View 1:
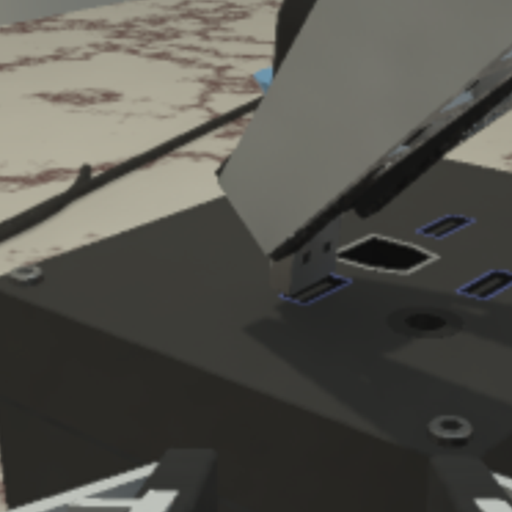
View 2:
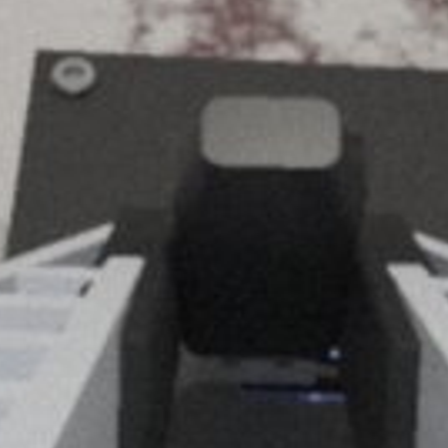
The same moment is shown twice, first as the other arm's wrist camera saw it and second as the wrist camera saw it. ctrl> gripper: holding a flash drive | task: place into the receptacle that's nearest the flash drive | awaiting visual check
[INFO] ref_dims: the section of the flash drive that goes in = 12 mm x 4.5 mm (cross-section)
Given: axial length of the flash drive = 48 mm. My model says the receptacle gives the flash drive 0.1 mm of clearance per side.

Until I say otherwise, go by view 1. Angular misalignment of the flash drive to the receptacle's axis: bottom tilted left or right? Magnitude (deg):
left, 5°

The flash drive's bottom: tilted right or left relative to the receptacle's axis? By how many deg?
left, 5°
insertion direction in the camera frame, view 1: [-0.01, 0.87, 0.49]
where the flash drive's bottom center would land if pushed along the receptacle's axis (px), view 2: (254, 377)
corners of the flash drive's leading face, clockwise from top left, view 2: (200, 341), (313, 344), (313, 384), (198, 381)
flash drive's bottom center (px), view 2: (256, 362)

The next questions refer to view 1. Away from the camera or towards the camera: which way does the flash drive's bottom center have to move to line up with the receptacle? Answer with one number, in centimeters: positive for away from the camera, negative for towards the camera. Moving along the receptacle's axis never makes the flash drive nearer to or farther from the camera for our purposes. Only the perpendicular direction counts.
0.42
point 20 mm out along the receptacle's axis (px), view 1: (318, 168)
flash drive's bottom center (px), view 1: (302, 279)
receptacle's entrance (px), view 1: (316, 288)
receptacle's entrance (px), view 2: (298, 373)
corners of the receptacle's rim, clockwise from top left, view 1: (281, 296), (327, 274), (350, 281), (304, 303)

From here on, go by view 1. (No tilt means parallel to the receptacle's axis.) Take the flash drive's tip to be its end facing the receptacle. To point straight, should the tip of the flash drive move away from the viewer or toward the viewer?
toward

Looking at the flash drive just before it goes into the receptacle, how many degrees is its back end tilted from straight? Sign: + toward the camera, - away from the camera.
+6°

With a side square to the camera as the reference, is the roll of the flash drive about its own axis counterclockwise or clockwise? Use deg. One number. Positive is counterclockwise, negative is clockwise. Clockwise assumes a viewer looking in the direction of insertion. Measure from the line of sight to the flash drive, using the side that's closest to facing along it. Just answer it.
-36
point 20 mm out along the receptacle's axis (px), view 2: (317, 275)
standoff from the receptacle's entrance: 0.32 cm
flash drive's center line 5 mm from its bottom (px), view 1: (305, 251)
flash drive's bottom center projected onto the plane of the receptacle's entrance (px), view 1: (301, 298)

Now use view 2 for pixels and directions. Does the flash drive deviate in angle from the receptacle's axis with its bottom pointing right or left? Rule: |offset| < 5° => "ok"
ok
